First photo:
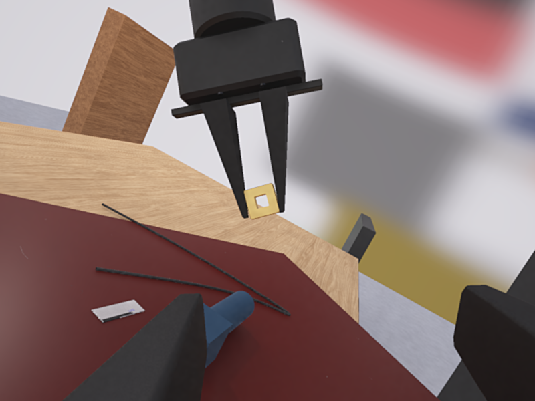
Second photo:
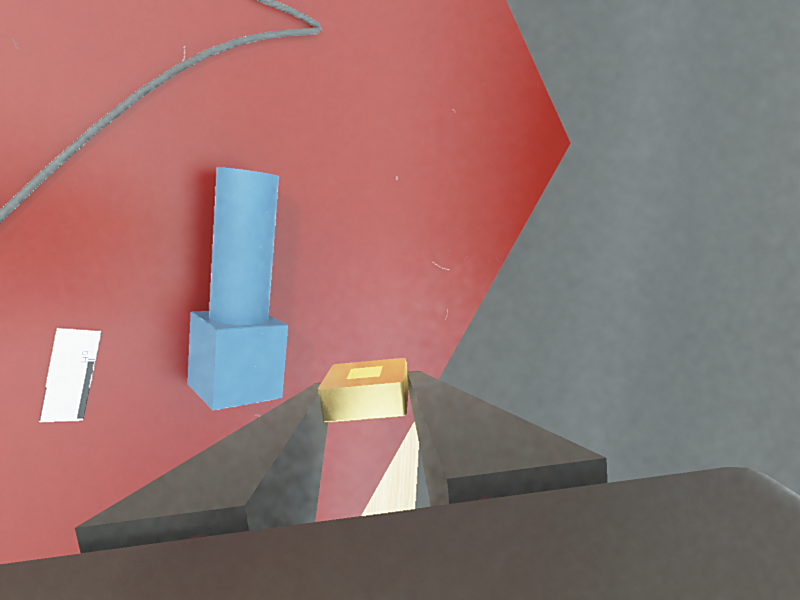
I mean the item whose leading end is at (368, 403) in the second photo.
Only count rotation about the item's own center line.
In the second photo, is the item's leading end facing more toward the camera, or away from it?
away

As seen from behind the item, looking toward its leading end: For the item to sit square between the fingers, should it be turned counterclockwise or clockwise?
counterclockwise
